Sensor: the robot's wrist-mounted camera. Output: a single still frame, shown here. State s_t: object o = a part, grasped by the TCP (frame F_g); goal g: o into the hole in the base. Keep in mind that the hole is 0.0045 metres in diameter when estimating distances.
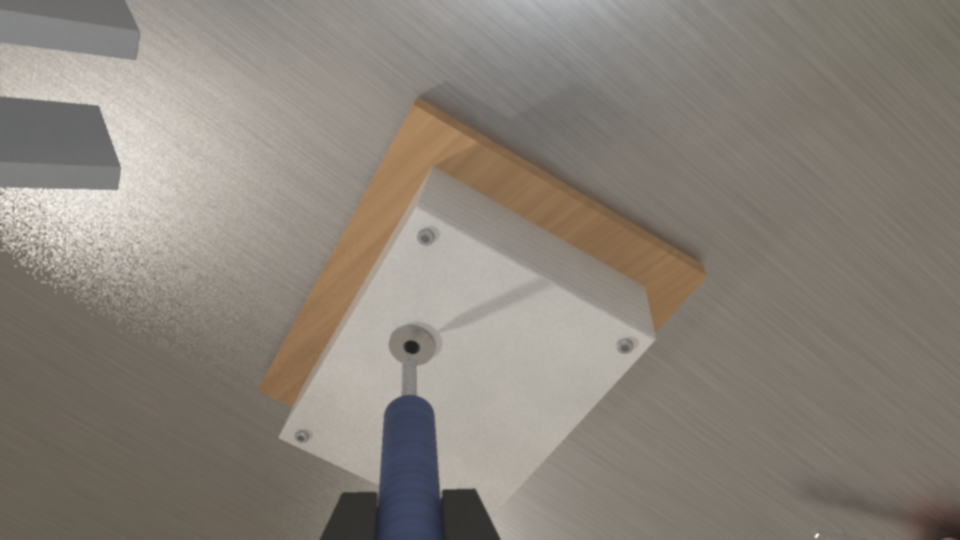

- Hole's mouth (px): [411, 347]
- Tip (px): [409, 353]
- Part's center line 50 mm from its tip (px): [409, 467]
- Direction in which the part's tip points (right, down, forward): [-0.08, -0.30, 0.95]
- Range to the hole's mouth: 18.3 cm
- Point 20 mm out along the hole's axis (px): [396, 398]
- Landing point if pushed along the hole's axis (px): [411, 345]
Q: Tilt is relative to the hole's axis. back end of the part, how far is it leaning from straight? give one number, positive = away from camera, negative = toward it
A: -15°
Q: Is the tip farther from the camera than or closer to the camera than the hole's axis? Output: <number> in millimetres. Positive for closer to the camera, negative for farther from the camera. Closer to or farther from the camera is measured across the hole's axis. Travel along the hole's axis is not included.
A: 0.5
